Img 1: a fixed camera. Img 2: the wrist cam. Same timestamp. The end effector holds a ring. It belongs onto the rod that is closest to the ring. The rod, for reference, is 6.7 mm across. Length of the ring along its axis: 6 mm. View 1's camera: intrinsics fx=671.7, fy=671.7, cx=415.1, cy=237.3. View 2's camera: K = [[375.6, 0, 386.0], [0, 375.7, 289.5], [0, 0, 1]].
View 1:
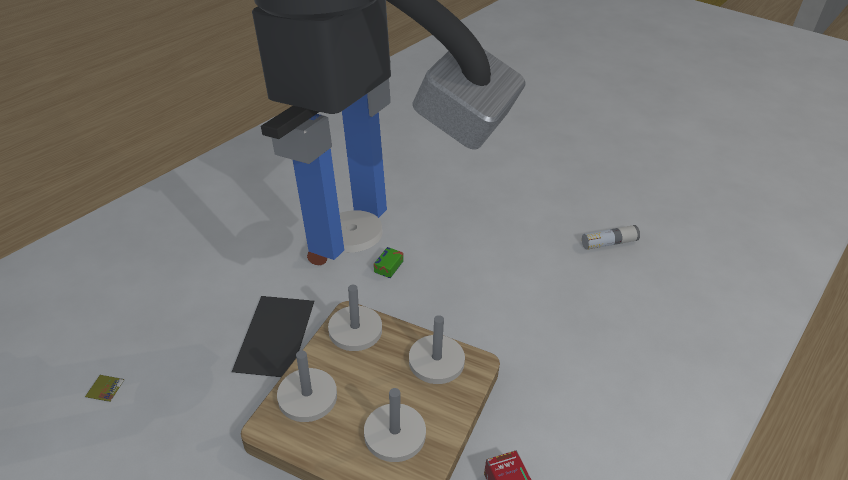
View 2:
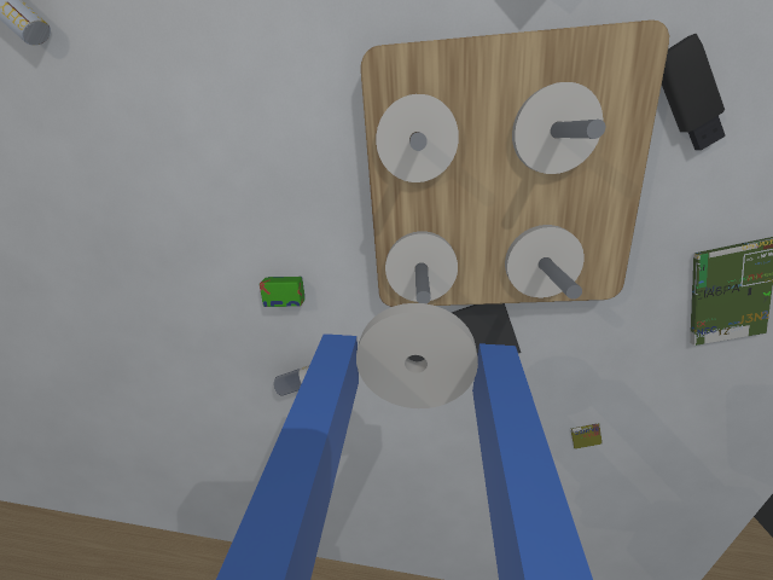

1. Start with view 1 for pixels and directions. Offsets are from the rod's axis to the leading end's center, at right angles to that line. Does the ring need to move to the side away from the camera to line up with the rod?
No
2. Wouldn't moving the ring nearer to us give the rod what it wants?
Yes
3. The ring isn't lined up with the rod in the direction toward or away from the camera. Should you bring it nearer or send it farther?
Nearer
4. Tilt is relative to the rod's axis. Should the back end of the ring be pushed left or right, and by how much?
Right, 3.0°
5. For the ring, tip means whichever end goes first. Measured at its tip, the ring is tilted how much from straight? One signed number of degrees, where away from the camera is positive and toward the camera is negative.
-5.1°
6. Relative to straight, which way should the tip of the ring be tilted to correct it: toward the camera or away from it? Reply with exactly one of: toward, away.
away
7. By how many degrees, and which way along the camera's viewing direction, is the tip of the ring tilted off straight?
5.1° toward the camera
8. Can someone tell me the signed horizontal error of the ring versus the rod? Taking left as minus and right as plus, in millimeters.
+2 mm
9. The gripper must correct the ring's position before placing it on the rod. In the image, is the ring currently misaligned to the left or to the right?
To the right
